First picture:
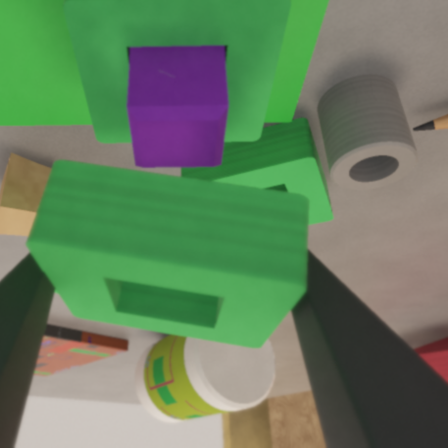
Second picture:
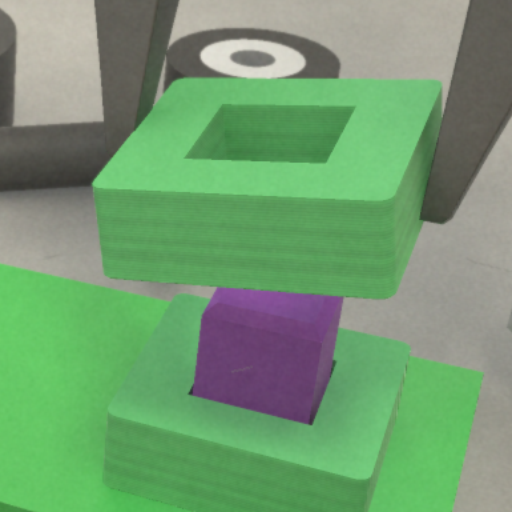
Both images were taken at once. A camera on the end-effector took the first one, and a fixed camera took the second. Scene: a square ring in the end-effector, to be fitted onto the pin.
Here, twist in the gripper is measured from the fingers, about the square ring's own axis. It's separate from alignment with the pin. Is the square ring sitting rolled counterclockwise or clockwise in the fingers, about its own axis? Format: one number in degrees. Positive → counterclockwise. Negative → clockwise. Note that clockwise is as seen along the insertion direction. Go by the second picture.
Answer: 0.1
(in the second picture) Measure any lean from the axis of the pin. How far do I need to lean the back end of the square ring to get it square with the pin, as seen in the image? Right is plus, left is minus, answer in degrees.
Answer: 9.9°
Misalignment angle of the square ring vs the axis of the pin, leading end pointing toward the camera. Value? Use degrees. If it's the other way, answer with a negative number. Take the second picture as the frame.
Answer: 0.4
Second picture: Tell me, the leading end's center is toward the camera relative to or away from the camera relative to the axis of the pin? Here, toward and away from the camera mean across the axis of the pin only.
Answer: Toward
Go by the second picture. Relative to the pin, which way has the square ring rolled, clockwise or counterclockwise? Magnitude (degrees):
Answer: 1.2 degrees clockwise
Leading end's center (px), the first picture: [177, 232]
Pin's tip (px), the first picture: [178, 145]
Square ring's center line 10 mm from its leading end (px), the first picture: [167, 287]
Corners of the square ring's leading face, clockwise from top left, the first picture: [51, 156], [312, 194], [264, 284], [90, 256]
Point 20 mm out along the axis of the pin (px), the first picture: [179, 250]
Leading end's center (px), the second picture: [276, 222]
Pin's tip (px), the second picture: [276, 290]
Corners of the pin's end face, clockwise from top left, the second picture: [241, 258], [333, 278], [314, 323], [217, 302]
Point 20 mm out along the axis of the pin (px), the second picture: [294, 161]
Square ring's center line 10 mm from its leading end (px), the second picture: [272, 153]
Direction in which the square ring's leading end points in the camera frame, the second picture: [0.18, 0.87, 0.45]
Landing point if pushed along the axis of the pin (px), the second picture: [264, 311]
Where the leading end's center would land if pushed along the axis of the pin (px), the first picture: [176, 166]
